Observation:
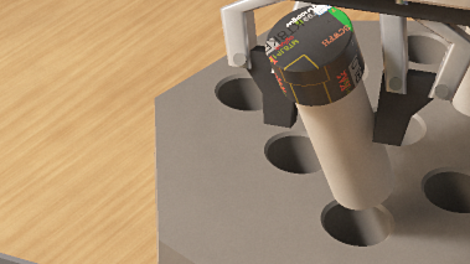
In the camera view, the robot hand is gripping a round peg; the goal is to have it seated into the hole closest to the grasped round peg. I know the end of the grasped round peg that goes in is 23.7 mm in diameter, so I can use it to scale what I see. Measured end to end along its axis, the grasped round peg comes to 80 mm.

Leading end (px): (363, 183)
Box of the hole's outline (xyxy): [324, 198, 391, 243]
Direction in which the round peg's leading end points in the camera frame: [0.30, 0.64, 0.71]
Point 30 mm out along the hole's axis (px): (366, 158)
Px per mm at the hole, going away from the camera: 1.8
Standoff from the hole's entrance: 17.5 mm
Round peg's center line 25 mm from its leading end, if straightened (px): (371, 129)
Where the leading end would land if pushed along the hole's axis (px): (358, 219)
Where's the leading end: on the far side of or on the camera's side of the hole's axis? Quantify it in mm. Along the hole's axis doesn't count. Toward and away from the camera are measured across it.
1.1 mm to the far side
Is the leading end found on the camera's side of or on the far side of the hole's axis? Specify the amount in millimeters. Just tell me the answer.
1.1 mm to the far side
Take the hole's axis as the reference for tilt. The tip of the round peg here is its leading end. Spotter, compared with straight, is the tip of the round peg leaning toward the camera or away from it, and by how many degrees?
Away from the camera, 16°
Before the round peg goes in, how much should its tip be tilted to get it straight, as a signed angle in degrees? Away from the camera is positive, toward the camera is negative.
-16°
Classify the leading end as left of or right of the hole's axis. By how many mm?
0.1 mm right
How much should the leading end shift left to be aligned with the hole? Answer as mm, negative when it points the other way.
0.1
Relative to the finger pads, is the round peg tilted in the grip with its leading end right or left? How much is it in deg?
15° right
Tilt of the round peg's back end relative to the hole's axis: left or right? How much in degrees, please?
17° left
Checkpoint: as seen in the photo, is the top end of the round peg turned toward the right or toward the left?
left
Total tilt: 24°
